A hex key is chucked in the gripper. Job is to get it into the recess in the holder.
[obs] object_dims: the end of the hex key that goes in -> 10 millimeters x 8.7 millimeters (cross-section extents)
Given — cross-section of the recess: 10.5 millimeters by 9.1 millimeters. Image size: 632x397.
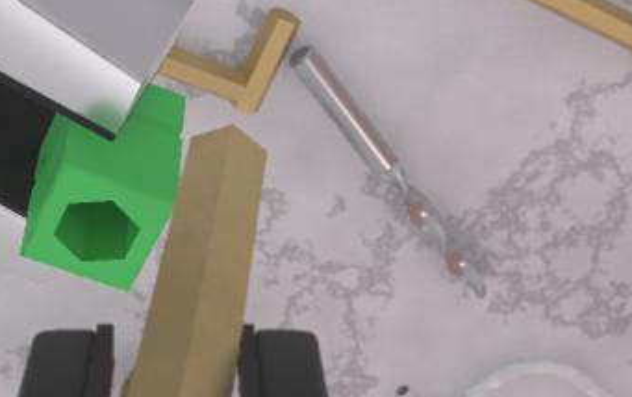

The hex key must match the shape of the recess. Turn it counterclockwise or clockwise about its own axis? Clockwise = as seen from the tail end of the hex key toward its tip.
clockwise

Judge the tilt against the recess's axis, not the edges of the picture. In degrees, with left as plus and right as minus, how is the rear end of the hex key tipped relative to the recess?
+5°

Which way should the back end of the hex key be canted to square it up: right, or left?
It should be canted right.

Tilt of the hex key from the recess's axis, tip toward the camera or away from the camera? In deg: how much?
away, 10 deg

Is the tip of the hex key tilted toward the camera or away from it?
away

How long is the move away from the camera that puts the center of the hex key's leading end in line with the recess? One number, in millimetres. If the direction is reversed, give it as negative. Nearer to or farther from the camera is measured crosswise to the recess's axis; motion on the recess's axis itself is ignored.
13.0
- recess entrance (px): (96, 231)
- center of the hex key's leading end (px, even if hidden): (226, 161)
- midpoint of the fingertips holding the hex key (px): (175, 344)
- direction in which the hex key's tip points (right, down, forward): [0.10, -0.49, 0.86]
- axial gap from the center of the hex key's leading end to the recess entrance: 1.0 mm
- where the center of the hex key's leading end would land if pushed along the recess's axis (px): (226, 155)
